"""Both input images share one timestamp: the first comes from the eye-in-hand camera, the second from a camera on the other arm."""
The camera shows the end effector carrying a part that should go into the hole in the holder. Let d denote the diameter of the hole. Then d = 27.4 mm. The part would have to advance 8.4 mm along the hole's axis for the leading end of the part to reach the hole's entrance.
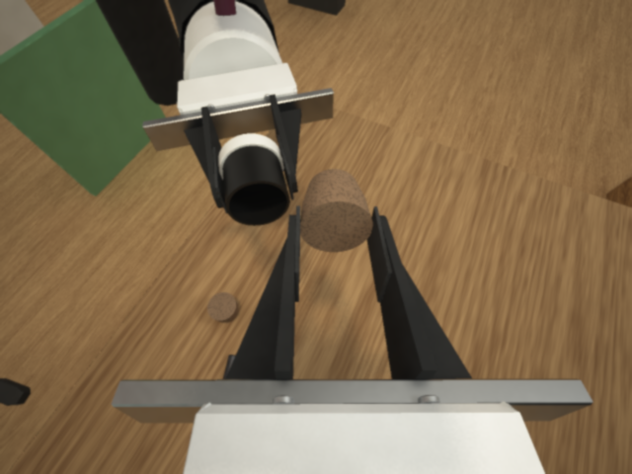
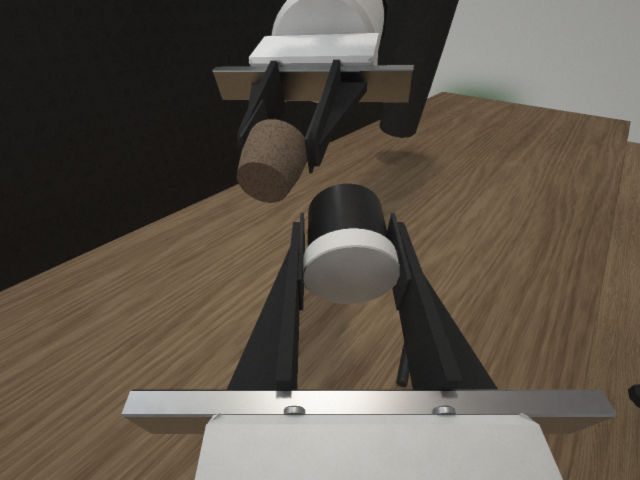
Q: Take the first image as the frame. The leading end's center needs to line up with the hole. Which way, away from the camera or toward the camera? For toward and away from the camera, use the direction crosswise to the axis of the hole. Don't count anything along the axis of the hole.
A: Away
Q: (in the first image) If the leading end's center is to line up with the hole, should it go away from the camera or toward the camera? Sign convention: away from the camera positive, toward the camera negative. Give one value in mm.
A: 5.6
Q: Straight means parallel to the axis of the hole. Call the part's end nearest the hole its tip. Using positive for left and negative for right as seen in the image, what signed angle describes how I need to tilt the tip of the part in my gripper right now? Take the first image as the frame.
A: 12°
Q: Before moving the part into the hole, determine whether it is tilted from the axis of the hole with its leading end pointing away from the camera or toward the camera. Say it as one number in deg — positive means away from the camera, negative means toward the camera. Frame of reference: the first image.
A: 7
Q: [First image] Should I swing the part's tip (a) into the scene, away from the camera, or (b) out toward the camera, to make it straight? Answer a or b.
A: b
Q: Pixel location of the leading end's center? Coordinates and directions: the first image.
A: (332, 189)
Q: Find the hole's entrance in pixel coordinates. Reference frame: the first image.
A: (258, 205)
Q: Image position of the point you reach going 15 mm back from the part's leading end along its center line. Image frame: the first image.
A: (334, 213)
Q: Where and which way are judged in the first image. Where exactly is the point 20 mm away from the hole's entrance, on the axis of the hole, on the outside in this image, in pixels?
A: (264, 238)
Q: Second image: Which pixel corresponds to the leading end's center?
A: (262, 183)
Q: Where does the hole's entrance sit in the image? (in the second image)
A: (344, 213)
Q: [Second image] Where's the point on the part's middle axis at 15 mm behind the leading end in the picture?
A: (273, 160)
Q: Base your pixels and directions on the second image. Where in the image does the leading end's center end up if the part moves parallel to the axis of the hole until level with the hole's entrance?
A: (260, 196)
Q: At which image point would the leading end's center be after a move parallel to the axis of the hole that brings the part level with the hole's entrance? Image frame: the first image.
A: (327, 177)
